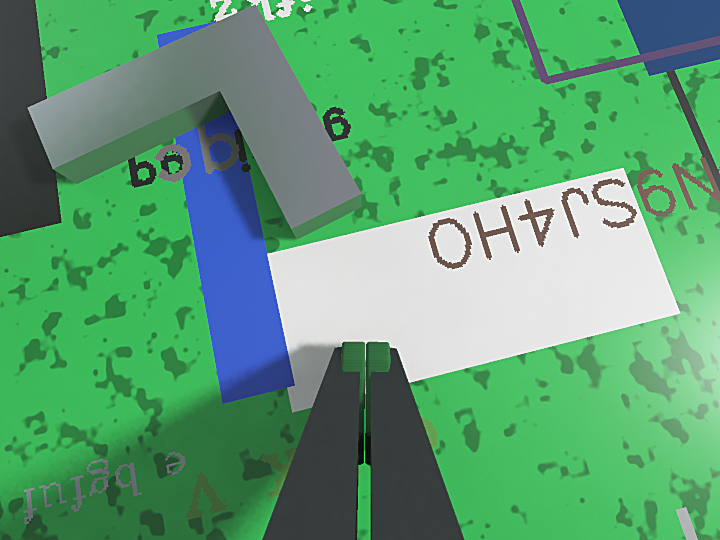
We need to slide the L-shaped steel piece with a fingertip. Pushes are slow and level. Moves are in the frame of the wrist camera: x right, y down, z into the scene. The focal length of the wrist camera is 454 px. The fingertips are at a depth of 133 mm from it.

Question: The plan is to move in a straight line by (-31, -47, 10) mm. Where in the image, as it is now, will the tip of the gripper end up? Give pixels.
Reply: (268, 201)

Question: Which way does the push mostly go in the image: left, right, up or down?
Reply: up

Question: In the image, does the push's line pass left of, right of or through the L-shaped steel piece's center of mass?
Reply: Through it

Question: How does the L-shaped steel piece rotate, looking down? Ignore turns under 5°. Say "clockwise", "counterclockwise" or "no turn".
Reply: no turn

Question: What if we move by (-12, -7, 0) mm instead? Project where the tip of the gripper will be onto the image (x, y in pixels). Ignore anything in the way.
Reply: (324, 332)
